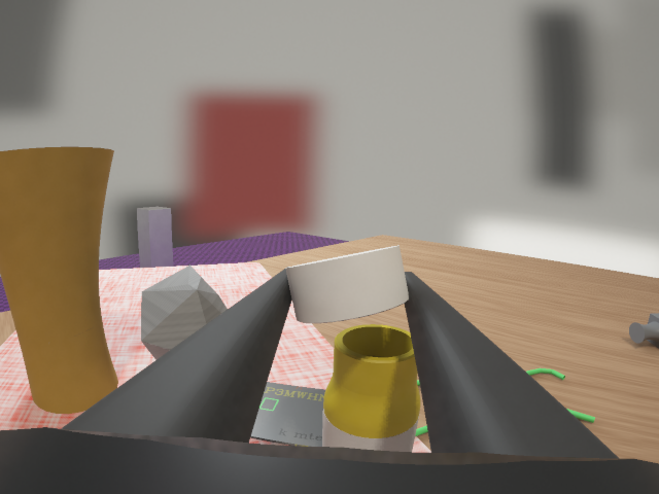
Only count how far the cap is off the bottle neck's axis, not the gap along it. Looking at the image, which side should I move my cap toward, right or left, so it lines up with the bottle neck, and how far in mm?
Right, 9 mm
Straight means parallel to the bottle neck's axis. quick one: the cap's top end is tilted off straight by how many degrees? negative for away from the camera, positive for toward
-10°
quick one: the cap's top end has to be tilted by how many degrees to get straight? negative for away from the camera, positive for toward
+10°
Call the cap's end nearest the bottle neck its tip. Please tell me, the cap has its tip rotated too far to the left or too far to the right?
Too far to the right.
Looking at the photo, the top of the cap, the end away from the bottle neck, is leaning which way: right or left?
left
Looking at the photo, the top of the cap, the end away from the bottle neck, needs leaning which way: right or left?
right
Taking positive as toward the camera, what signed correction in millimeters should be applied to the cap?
-9 mm
